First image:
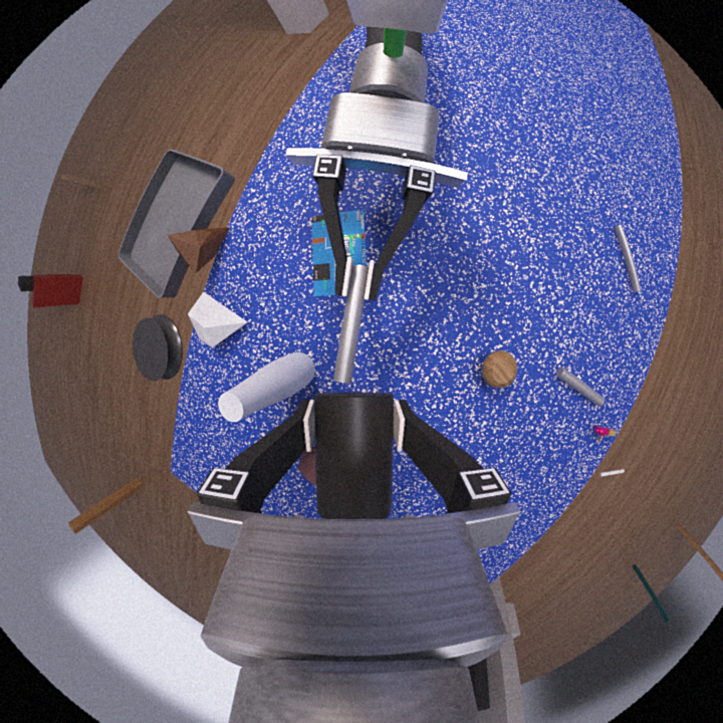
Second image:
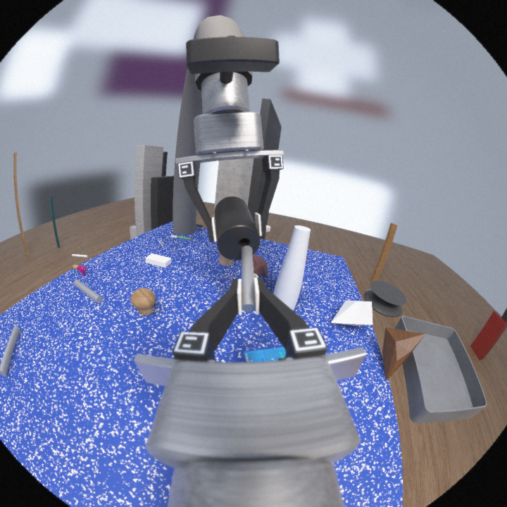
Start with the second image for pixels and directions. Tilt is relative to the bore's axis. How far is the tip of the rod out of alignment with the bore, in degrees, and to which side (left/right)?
9 degrees, right
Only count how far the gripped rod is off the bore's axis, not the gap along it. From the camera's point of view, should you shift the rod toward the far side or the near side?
The near side
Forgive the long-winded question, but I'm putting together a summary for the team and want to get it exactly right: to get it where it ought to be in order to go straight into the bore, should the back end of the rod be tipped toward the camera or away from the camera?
Away
